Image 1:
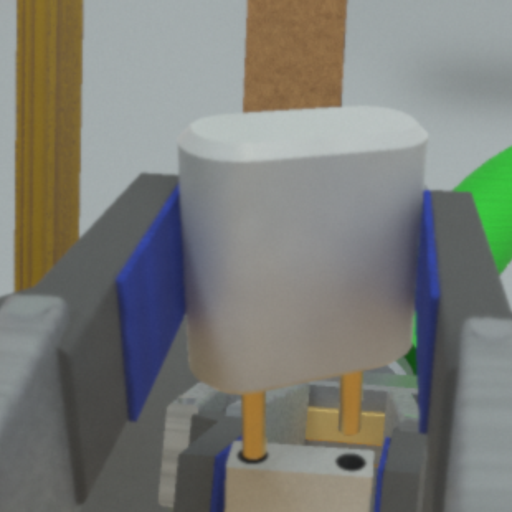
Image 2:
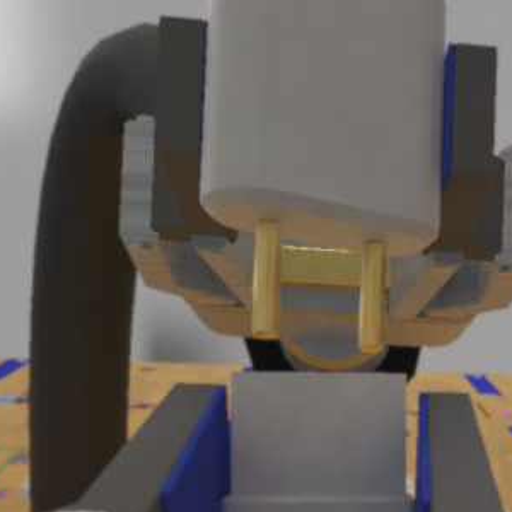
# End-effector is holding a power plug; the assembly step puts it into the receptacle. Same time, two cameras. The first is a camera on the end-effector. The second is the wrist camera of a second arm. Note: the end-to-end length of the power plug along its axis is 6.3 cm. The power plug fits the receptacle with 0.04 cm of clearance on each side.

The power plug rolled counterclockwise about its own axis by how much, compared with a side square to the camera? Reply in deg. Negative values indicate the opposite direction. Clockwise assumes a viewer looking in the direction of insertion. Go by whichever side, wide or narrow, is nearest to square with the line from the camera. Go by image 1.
20

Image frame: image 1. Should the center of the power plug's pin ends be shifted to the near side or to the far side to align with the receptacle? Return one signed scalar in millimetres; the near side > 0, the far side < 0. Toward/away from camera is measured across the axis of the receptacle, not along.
-1.9

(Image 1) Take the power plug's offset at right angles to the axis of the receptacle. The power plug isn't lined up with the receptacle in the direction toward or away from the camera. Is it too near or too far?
Too near

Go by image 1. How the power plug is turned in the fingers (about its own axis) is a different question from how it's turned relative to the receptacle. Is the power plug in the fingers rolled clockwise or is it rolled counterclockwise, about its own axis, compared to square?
counterclockwise

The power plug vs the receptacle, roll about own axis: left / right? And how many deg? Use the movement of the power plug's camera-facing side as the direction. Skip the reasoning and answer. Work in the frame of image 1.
25 deg right

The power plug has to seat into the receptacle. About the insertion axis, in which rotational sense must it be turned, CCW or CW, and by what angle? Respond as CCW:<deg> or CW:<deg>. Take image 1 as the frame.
CW:25

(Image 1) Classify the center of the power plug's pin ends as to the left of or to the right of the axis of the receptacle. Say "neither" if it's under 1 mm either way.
neither

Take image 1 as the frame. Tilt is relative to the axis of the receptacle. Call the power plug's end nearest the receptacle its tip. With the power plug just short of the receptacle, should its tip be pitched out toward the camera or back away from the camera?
Out toward the camera
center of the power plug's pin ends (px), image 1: (303, 441)
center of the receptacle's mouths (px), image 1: (302, 458)
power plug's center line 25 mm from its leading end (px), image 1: (304, 327)
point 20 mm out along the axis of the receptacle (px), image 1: (308, 368)
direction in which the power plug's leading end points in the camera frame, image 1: [-0.07, 0.90, 0.43]
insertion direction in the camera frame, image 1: [-0.11, 0.92, 0.37]
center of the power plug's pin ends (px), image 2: (319, 344)
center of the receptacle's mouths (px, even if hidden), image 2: (320, 374)
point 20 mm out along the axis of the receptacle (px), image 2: (320, 251)
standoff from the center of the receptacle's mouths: 5.2 mm
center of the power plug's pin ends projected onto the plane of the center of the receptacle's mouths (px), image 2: (319, 375)
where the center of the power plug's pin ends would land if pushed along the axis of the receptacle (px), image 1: (301, 464)

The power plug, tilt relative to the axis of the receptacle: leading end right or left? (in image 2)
left
